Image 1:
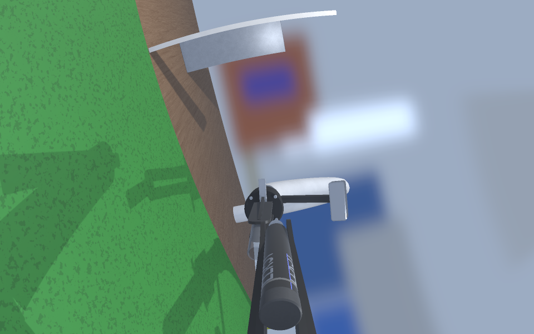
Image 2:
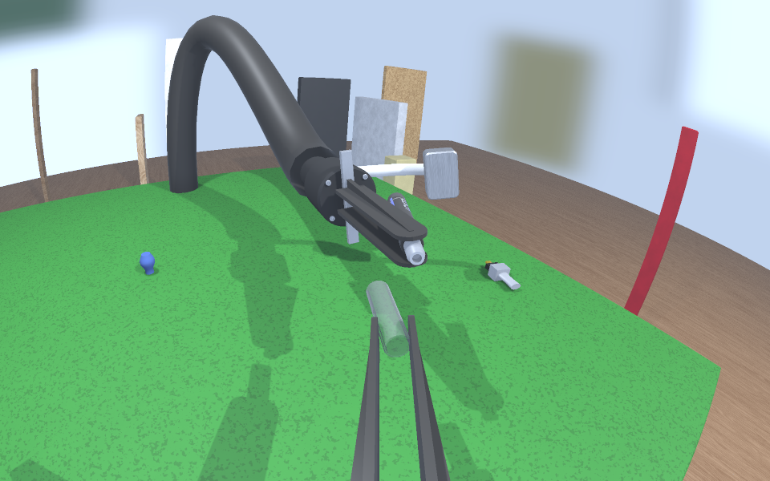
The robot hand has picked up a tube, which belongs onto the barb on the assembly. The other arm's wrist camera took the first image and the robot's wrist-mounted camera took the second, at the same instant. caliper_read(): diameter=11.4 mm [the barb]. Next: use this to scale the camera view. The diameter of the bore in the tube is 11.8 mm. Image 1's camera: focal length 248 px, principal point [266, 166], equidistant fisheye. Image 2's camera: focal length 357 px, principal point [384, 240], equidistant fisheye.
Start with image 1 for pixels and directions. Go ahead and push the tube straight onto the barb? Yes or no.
No. Tilt the tube's rear end 7 deg to the far side, pivoting on its leading end. Move the tube 14.5 mm right and 26.5 mm to the near side. Then guide it straight on.
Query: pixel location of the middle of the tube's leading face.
[255, 253]
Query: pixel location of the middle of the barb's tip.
[275, 225]
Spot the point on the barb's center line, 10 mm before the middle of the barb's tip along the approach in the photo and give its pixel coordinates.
[275, 221]
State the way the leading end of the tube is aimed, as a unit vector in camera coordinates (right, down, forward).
[-0.01, 0.20, -0.98]
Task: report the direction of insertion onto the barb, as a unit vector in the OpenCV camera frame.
[-0.02, 0.08, -1.00]
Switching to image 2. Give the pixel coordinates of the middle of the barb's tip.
[417, 258]
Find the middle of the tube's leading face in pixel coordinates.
[377, 290]
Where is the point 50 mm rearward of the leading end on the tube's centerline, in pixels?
[396, 343]
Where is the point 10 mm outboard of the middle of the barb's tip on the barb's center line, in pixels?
[420, 266]
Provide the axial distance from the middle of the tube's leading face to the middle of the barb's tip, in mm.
3.1 mm
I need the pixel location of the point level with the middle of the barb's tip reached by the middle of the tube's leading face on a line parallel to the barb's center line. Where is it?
[377, 287]
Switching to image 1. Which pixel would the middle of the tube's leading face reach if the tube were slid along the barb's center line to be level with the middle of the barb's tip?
[255, 255]
